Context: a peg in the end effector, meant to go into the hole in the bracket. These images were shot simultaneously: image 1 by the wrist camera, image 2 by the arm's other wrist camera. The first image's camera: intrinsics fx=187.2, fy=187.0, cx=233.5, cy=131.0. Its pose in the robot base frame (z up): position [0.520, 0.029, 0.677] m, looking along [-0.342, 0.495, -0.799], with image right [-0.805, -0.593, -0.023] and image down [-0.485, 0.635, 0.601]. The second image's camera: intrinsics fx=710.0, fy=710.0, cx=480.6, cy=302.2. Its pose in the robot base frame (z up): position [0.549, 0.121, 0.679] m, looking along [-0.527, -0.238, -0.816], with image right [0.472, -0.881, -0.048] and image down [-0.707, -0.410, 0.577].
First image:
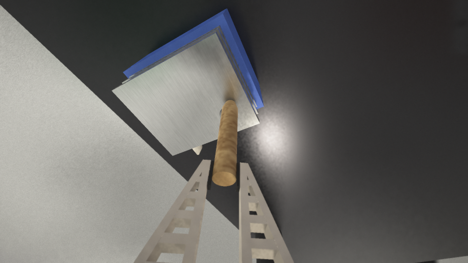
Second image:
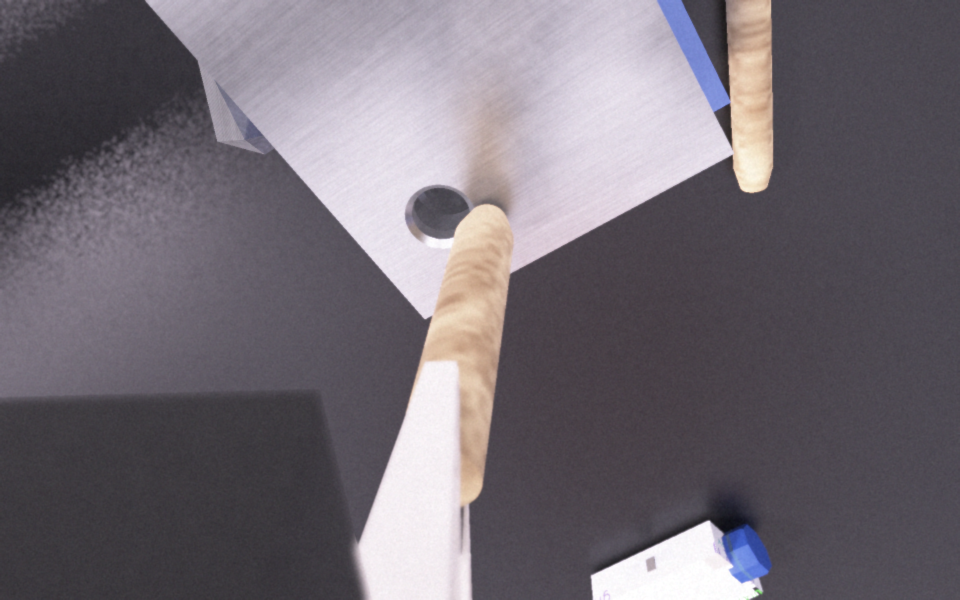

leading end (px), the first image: [230, 104]
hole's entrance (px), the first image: [228, 114]
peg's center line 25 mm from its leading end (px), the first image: [228, 123]
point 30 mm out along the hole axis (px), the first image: [226, 136]
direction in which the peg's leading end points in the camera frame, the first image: [0.03, -0.64, 0.76]
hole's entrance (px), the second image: [440, 217]
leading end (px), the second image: [487, 222]
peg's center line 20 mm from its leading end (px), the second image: [477, 272]
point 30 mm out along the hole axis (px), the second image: [424, 296]
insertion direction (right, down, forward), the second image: [0.05, -0.58, 0.82]
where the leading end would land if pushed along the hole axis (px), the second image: [487, 218]
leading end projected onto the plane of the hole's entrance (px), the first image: [230, 103]

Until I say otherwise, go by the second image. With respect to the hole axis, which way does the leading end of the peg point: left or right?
right

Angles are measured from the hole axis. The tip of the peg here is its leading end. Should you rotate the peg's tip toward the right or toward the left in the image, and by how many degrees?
Toward the left, 3°

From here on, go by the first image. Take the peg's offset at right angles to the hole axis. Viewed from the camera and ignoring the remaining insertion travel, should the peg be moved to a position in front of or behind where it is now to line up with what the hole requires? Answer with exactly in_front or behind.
behind

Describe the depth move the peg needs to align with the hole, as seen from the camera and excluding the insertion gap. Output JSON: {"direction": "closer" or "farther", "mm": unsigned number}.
{"direction": "farther", "mm": 10}

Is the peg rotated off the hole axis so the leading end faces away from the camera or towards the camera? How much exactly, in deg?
3° towards

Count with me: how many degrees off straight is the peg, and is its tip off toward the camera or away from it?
3 degrees, toward the camera.
